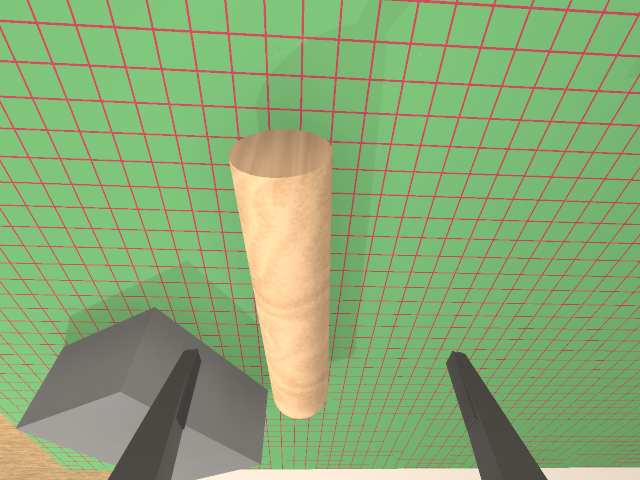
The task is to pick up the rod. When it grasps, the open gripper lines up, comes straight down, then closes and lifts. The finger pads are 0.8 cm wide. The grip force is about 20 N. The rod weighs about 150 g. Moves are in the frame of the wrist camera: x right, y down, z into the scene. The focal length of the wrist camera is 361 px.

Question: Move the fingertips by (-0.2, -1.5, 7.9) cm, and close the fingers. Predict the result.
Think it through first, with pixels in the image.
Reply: Open fingertips: (242, 284) and (397, 287)
Their height above the table: 1.2 cm
Way in: clear.
The fingers overlap it by 2.9 cm from their tips.
Width at the pads: 4.0 cm
Once gripped, the pads press on it head-on.
Weight: about 150 g
Center of mass: (293, 307), 0.9 cm horizontally from the middle of where it's gripped
The pads can hold that.
Answer: It's held firmly, and lifts cleanly.

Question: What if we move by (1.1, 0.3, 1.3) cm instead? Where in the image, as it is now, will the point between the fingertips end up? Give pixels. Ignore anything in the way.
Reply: (354, 354)

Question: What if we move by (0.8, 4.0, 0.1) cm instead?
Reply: (347, 465)

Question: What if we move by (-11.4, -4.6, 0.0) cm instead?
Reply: (11, 229)

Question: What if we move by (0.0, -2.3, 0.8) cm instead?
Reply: (326, 288)
